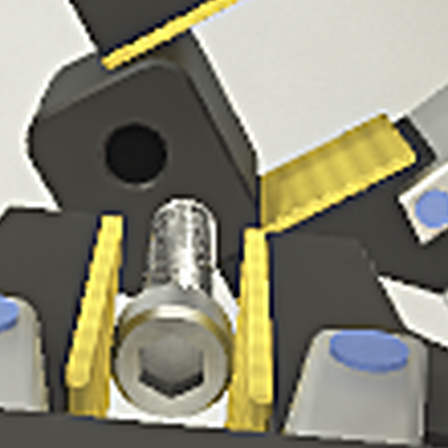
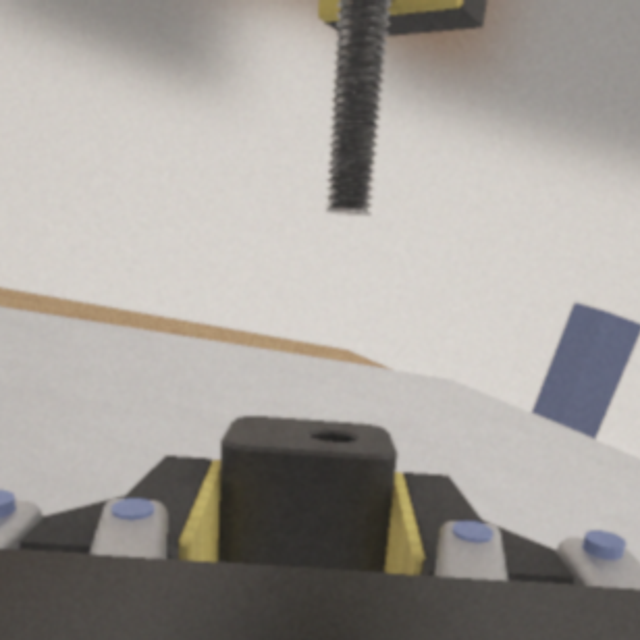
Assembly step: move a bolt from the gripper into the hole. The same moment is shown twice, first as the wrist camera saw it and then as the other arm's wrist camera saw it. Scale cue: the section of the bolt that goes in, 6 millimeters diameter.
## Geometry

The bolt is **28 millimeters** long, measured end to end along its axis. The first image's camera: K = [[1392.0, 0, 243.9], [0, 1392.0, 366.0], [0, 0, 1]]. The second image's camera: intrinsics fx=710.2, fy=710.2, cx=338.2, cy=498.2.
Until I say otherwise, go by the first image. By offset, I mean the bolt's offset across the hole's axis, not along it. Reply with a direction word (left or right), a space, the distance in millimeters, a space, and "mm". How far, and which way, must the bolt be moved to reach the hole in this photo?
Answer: left 5.9 mm
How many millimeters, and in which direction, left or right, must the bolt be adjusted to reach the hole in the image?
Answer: 5.9 mm, left
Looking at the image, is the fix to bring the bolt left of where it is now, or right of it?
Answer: The fix is to bring it left.
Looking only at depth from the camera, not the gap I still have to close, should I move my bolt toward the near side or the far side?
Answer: Toward the far side.
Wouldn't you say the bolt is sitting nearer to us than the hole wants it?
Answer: Yes
